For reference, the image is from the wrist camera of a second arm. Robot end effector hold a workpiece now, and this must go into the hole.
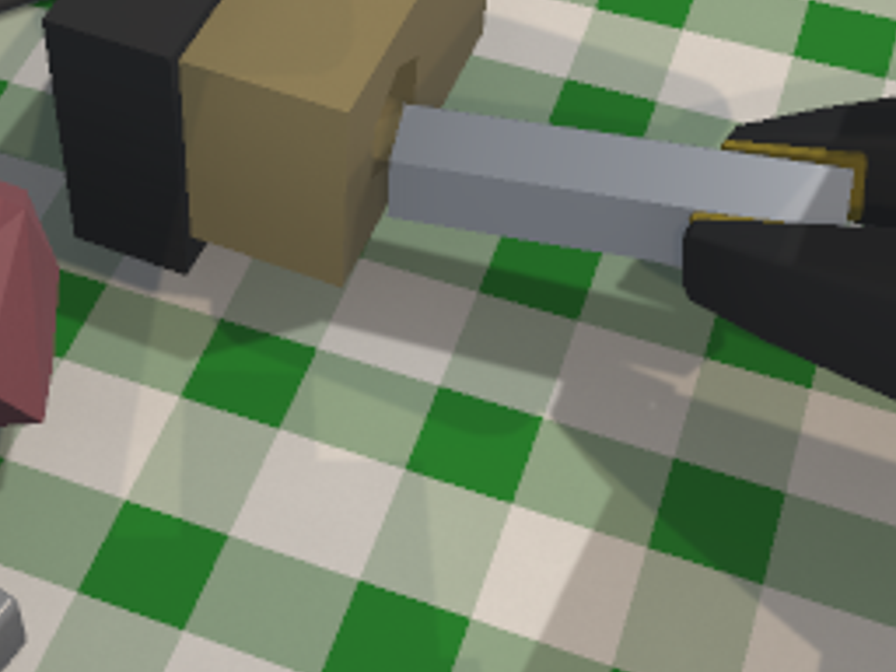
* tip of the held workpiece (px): [402, 160]
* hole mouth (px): [394, 116]
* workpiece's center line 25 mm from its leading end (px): [593, 190]
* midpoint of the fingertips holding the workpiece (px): [705, 208]
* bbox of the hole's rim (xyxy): [371, 57, 417, 176]
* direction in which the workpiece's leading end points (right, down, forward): [-0.95, -0.17, 0.26]
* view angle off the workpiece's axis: 79 degrees
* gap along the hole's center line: 3 mm
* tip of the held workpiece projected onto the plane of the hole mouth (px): [383, 154]

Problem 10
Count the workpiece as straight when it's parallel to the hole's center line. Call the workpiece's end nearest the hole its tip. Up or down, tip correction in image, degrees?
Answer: Up 8°

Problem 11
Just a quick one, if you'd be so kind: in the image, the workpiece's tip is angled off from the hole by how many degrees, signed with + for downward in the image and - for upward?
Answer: +8°

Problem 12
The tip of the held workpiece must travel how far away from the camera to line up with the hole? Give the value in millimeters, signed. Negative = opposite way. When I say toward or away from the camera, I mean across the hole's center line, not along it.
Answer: 0

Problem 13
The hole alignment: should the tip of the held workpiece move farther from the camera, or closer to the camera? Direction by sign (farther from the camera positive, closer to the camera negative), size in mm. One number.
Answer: 0

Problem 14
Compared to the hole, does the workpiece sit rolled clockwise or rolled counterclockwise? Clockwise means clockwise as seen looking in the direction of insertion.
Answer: clockwise

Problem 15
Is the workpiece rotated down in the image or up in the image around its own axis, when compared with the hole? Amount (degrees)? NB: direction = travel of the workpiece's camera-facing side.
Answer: 14 degrees up

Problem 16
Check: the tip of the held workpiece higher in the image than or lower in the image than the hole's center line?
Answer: lower

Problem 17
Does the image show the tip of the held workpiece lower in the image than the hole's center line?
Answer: yes

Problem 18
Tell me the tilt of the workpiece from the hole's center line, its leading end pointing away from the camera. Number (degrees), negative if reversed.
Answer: -2
